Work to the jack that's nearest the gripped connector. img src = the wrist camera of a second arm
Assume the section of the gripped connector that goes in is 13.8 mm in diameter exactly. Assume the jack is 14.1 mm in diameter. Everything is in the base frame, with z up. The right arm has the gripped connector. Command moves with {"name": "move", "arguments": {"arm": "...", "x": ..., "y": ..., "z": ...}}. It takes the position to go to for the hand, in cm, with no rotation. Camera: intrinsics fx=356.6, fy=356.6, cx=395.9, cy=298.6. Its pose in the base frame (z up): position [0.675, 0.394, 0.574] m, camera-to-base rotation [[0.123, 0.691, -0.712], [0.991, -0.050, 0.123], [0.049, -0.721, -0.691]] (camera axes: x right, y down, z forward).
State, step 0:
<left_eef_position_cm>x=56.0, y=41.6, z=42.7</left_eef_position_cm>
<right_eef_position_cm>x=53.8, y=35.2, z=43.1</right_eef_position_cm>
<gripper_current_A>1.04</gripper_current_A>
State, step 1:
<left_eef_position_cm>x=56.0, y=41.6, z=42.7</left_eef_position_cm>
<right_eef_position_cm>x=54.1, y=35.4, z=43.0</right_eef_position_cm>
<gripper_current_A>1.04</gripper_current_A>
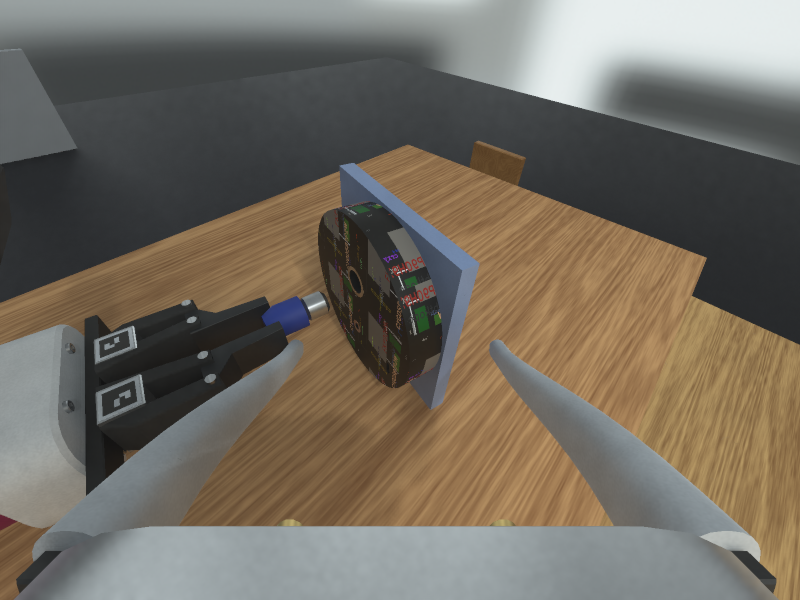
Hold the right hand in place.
{"name": "move", "arguments": {"arm": "right", "x": 54.1, "y": 35.4, "z": 43.0}}
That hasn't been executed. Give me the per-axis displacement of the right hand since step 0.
x=0.3, y=0.2, z=-0.1
